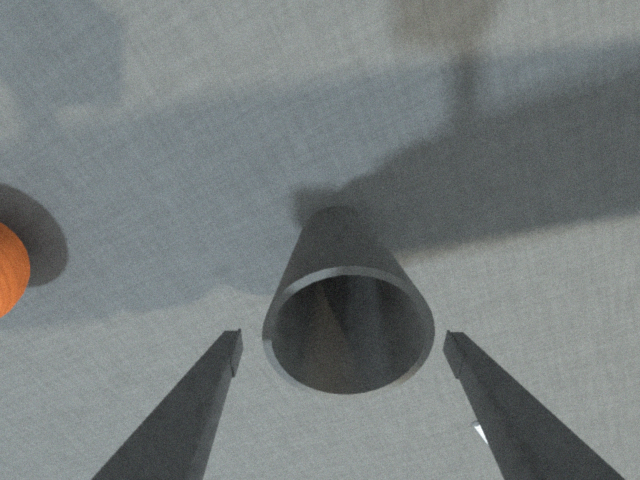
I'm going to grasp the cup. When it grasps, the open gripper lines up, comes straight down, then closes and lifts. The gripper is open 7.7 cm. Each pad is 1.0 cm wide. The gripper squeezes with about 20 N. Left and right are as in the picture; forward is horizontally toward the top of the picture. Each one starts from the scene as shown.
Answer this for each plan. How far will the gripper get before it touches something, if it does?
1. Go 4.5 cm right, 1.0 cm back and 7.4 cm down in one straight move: About 1.5 cm
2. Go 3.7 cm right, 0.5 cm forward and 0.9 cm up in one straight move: All the way
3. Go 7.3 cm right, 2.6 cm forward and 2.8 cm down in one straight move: About 0.9 cm
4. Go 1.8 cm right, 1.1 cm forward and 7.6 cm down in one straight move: About 3.7 cm
